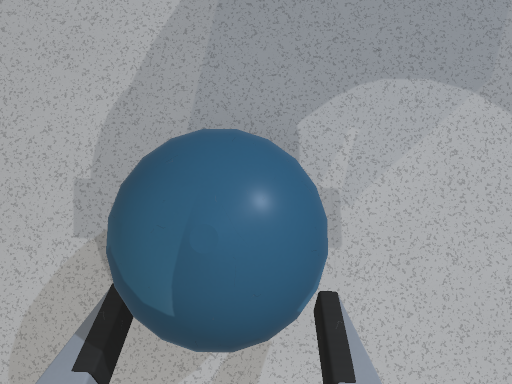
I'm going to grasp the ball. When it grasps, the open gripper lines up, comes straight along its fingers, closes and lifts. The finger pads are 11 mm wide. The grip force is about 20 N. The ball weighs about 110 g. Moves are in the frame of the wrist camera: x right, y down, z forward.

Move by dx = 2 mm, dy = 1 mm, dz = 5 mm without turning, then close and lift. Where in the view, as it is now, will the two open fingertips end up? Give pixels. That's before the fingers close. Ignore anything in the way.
[145, 292] and [317, 299]

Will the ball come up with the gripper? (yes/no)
no

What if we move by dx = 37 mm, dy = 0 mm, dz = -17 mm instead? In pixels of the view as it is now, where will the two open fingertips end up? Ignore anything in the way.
[232, 313] and [446, 321]
